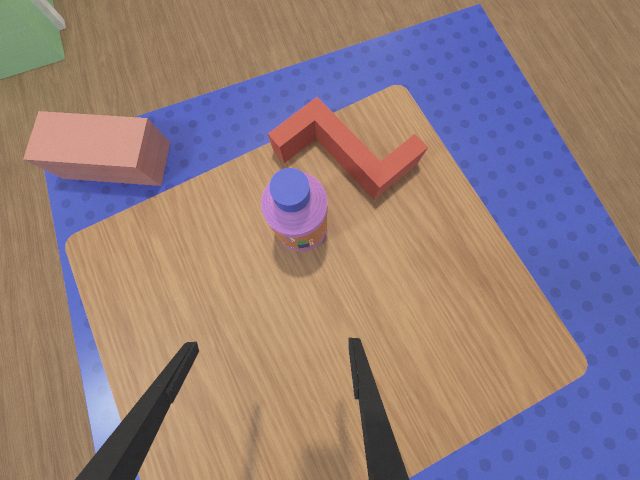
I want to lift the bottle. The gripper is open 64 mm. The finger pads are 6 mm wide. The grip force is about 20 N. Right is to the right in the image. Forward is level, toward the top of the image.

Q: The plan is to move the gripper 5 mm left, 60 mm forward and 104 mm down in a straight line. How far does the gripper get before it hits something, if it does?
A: All the way
